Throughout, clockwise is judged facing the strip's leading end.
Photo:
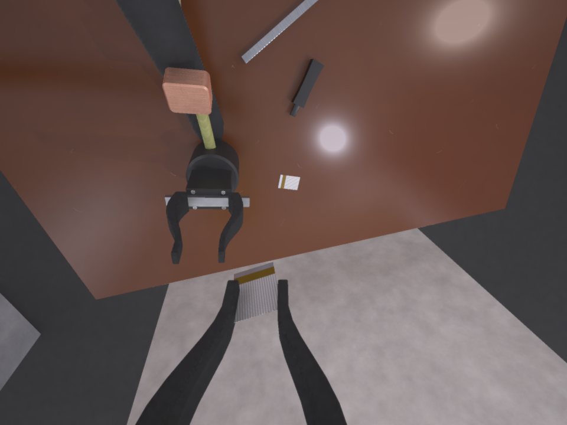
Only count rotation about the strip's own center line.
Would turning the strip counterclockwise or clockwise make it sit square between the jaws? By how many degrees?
14° counterclockwise
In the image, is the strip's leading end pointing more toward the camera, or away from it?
Away
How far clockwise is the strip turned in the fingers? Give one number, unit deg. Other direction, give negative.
14
